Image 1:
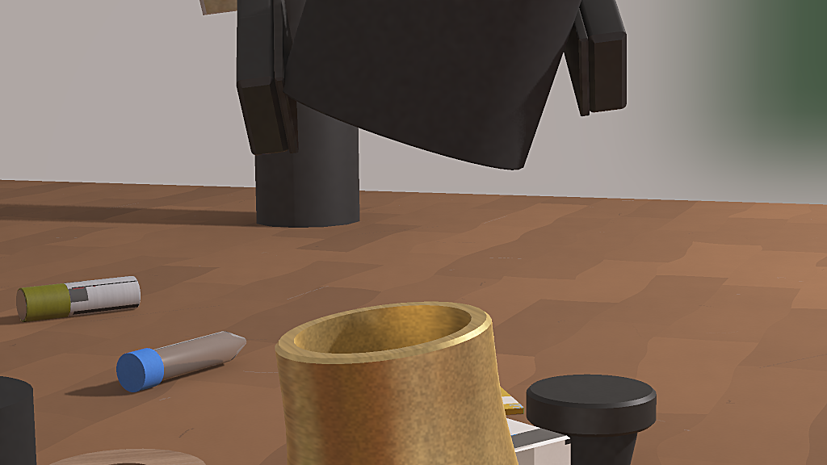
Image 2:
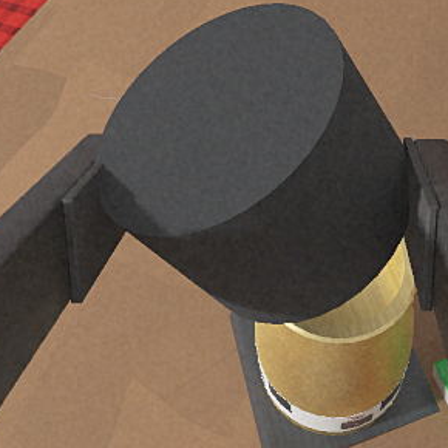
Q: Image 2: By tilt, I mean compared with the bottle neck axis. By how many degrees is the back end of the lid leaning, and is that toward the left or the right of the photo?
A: 25°, toward the left.
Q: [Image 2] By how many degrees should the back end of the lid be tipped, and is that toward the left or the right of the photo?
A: 25°, toward the right.
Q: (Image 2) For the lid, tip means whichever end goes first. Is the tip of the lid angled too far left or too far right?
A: Too far right
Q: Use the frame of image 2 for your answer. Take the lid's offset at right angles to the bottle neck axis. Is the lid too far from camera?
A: No
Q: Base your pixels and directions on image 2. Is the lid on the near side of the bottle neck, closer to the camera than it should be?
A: Yes
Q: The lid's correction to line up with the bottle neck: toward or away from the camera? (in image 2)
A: Away
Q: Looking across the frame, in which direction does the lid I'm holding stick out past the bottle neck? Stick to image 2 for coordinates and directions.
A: To the left.
